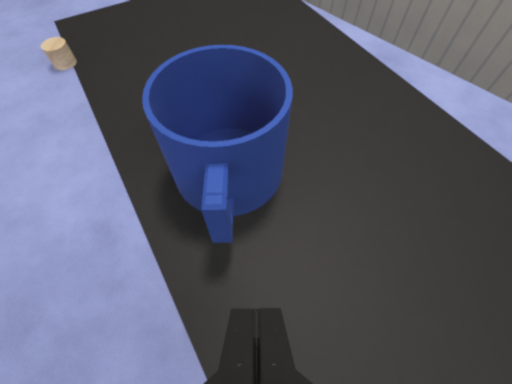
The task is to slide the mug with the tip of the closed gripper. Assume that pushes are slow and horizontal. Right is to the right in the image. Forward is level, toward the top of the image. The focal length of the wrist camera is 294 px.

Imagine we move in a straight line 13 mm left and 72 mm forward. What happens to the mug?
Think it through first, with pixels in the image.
The push goes from (256, 332) to (230, 183).
In the image, it goes mostly up.
The center of mass is at (225, 148). Projected to the push's height, it's at (221, 121).
The push's line passes through the center of mass.
Pushing up, through the center of mass, slides it with almost no turn.
Answer: It slides along with almost no turn.

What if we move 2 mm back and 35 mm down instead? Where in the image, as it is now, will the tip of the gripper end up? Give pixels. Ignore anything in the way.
(256, 343)

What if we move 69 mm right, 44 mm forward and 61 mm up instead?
(481, 153)

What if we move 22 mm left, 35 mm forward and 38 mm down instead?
(217, 272)
